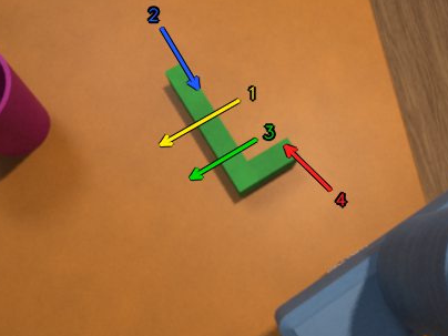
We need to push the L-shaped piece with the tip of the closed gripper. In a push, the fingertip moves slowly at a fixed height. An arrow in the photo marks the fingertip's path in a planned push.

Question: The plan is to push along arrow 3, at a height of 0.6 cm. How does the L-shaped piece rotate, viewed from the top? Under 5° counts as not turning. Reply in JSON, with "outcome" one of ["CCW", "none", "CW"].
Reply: {"outcome": "CW"}
